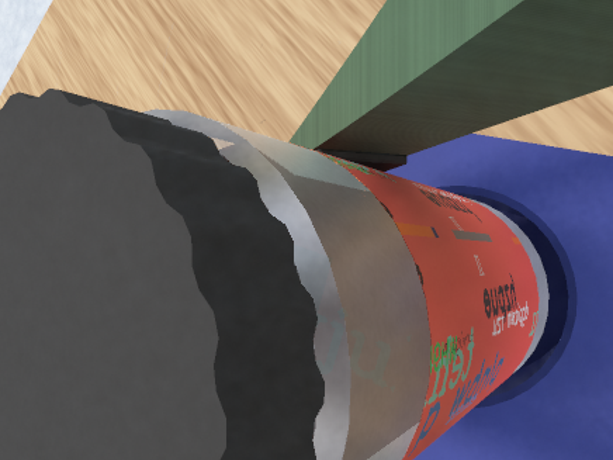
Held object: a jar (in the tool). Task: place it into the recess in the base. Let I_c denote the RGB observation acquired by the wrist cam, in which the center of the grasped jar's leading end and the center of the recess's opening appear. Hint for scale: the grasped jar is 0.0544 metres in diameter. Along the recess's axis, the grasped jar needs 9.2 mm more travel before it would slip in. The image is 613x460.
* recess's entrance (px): (446, 296)
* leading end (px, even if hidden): (437, 294)
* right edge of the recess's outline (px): (567, 300)
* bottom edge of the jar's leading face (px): (438, 385)
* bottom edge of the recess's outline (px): (446, 400)
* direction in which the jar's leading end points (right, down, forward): [0.62, -0.03, 0.79]
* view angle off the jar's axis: 19°
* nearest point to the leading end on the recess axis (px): (437, 298)
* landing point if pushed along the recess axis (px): (445, 293)

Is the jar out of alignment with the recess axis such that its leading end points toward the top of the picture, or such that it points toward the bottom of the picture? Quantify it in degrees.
up, 1°

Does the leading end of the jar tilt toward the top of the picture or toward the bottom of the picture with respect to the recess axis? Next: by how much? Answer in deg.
up, 1°

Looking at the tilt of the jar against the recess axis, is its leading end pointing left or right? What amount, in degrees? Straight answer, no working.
right, 4°

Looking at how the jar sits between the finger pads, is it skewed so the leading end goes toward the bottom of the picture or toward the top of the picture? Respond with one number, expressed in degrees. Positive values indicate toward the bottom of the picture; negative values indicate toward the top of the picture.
-1
